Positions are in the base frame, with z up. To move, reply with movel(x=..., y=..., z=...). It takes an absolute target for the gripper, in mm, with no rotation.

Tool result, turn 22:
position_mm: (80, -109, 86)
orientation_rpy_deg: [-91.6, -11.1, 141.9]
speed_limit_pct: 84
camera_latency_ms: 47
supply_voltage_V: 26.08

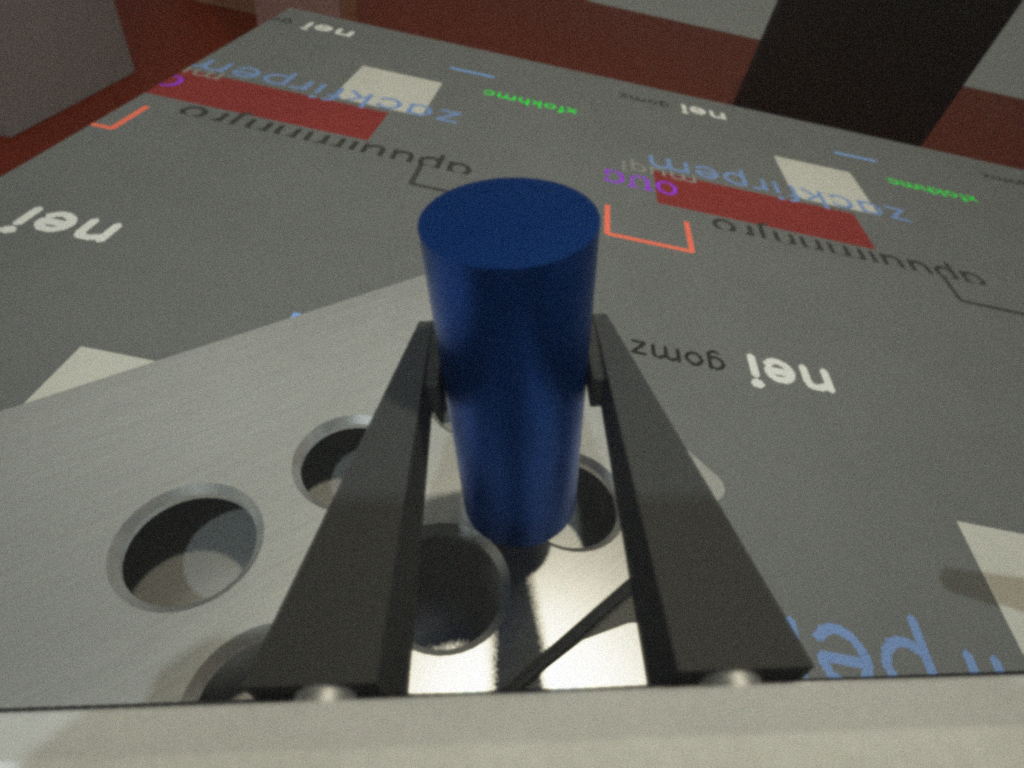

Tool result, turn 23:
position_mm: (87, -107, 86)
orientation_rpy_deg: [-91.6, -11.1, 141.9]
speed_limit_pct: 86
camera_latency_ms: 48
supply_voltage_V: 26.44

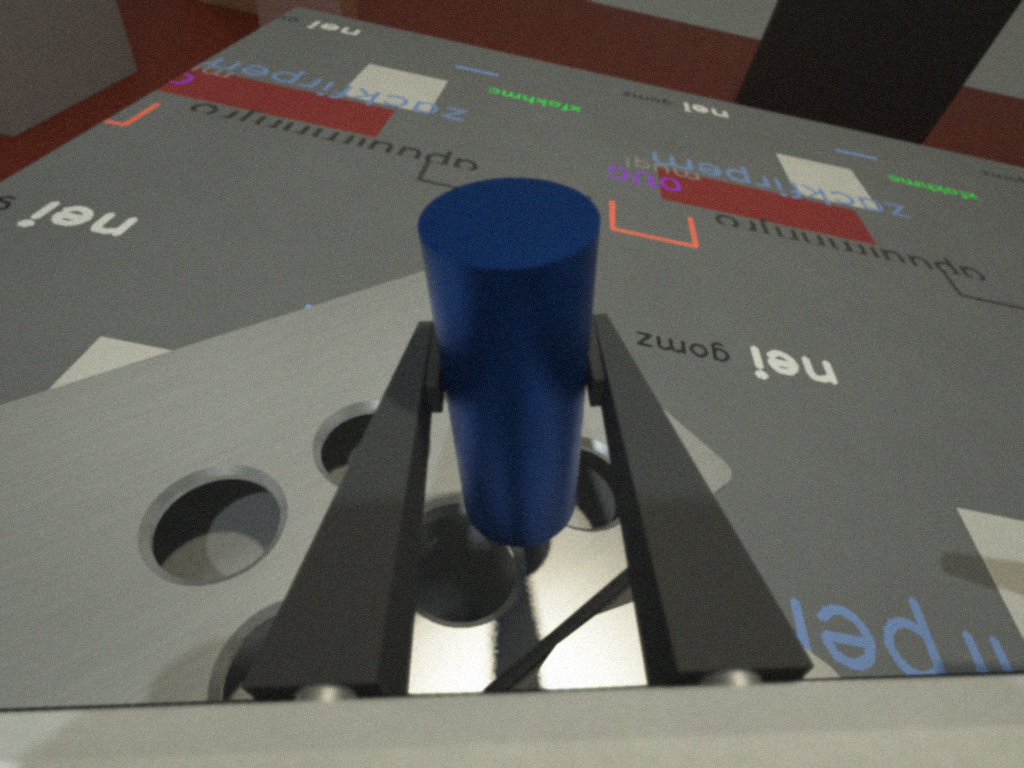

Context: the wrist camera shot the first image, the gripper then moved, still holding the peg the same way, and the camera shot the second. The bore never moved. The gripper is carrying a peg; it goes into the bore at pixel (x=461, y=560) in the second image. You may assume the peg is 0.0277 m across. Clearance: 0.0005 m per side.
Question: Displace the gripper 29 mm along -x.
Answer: movel(x=58, y=-107, z=86)
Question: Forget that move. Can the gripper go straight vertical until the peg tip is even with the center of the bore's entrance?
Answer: movel(x=87, y=-107, z=72)
